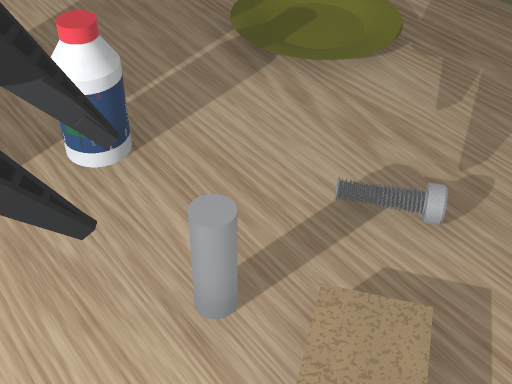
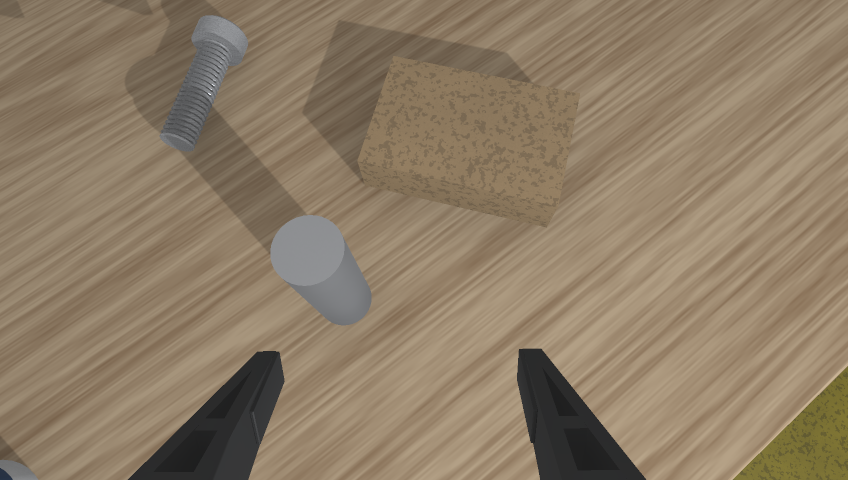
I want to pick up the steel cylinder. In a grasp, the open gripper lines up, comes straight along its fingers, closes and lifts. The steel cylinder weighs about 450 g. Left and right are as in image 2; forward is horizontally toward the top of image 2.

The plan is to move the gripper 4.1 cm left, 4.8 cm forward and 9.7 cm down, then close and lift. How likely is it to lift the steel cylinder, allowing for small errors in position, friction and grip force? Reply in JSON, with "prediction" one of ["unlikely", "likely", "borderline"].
{"prediction": "likely"}
